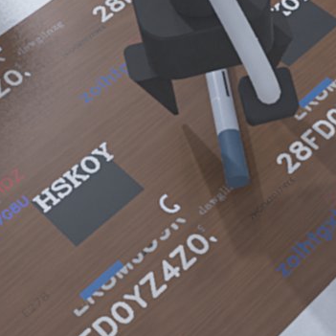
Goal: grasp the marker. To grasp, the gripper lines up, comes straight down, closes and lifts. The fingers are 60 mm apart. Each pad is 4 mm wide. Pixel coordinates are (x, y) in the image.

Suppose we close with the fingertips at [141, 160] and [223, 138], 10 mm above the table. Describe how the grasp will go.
A finger hits the marker on the way in.
